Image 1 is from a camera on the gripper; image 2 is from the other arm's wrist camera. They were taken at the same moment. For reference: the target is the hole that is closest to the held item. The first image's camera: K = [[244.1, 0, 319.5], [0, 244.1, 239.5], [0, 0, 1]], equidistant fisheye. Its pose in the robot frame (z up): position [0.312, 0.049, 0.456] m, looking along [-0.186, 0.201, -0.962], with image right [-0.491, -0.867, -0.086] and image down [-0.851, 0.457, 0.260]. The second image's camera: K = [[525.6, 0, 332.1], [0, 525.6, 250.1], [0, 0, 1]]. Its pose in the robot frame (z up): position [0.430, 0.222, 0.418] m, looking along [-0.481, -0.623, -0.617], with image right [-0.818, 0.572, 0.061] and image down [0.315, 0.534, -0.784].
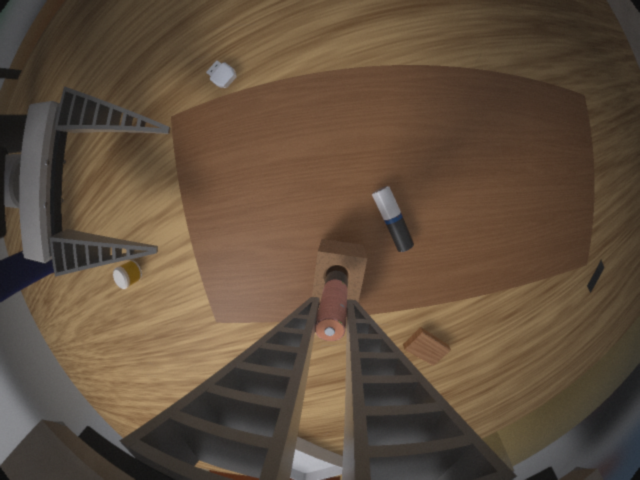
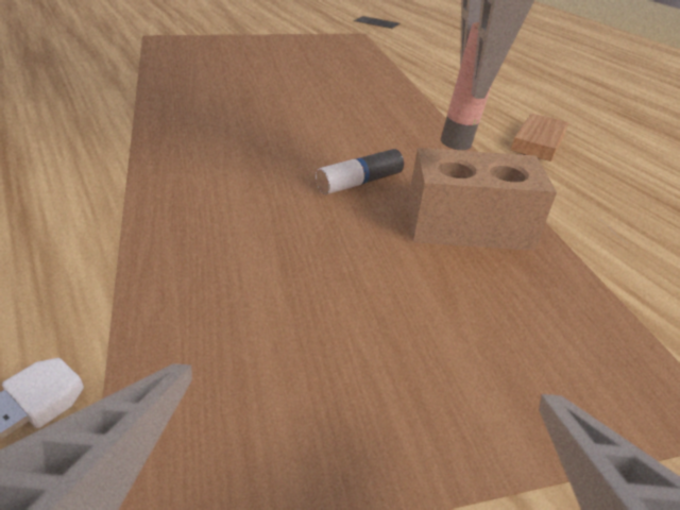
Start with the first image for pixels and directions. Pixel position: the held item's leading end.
(336, 280)
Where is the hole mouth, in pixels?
(337, 276)
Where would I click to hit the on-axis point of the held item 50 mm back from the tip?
(329, 330)
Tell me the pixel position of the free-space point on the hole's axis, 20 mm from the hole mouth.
(336, 289)
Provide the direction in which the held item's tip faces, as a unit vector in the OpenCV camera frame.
[0.12, -0.31, 0.94]
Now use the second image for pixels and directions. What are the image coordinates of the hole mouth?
(455, 168)
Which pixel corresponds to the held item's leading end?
(455, 142)
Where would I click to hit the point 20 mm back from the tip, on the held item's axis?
(468, 100)
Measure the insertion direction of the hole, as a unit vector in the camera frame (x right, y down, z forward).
[-0.06, 0.78, 0.62]
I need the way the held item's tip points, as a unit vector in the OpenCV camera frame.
[-0.12, 0.76, 0.64]
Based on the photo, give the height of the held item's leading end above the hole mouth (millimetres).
12.7 mm
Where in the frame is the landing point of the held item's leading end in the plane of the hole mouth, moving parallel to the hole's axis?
(450, 168)
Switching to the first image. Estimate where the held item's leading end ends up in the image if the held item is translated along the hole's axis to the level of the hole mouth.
(337, 272)
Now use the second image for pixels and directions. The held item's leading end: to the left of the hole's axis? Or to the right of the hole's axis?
left
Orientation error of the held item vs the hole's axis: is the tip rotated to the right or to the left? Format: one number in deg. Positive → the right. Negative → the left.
-4
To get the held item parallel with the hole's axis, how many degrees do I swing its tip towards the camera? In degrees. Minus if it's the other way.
1
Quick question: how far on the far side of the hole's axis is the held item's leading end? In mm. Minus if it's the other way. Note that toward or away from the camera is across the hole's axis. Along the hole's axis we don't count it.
-1.0
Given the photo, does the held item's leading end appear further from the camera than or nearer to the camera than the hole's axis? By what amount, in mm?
nearer, 1.0 mm
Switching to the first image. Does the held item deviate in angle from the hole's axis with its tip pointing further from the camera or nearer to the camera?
nearer
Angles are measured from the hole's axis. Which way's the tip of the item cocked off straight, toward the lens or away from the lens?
Toward
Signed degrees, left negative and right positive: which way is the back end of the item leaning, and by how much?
-2°
